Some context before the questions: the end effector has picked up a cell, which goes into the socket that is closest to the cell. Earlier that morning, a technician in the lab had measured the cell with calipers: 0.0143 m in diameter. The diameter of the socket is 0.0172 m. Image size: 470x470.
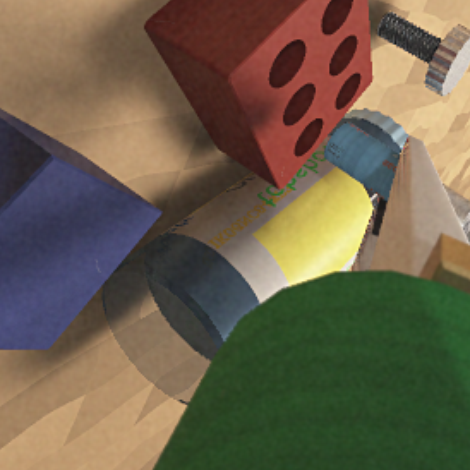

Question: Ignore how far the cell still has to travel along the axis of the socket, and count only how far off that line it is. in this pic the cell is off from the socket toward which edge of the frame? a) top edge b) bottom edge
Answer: b

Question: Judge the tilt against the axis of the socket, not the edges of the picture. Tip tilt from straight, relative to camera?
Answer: 4° away from the camera.

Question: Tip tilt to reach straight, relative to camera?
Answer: 4° toward the camera.

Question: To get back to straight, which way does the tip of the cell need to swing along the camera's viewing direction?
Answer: Toward the camera

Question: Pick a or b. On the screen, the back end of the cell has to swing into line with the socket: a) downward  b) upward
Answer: b

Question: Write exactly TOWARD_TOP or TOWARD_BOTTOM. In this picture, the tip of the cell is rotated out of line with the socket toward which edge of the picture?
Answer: TOWARD_TOP

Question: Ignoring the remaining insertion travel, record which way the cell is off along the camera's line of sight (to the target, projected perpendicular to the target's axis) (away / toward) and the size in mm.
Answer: Toward, 7 mm

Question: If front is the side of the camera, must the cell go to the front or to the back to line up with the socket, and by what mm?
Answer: To the back, 7 mm.
